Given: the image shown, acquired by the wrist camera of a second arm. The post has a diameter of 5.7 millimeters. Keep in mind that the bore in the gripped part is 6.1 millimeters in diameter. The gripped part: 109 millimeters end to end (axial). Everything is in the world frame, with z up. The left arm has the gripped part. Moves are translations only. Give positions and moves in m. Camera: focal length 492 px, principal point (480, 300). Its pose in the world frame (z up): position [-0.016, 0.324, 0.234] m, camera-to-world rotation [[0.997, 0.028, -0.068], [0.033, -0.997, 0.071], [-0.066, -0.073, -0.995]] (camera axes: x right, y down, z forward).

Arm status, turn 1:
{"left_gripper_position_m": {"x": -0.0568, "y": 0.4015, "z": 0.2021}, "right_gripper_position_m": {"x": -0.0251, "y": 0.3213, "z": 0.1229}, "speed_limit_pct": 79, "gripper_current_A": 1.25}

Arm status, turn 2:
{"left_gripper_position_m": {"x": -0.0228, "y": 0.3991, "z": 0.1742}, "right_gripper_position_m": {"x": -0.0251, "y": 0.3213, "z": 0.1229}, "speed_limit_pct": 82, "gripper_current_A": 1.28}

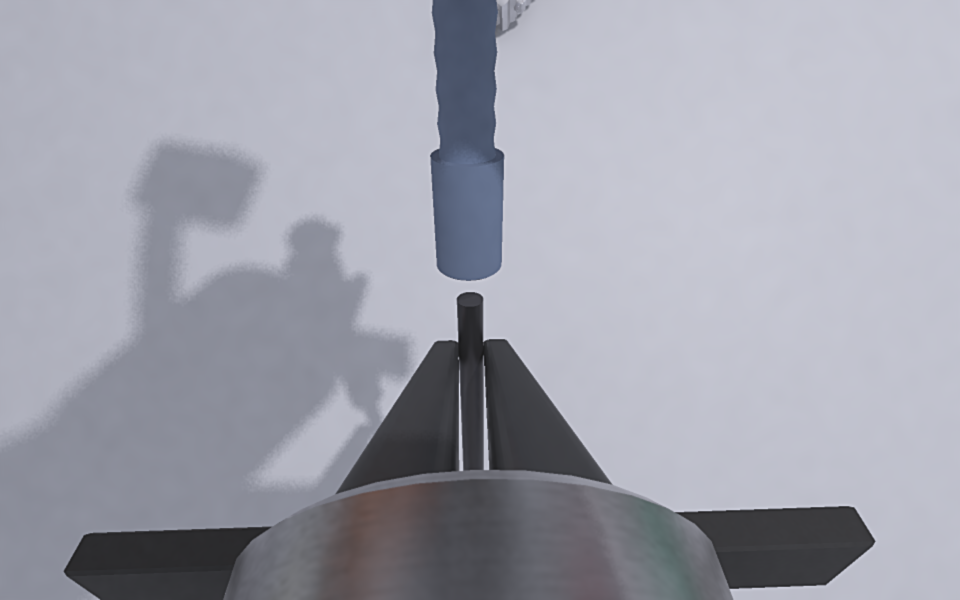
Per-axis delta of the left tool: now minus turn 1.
{"x": 0.0340, "y": -0.0024, "z": -0.0279}
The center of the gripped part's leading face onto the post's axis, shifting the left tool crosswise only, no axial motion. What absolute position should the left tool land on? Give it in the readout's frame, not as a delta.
{"x": -0.0228, "y": 0.3991, "z": 0.1742}
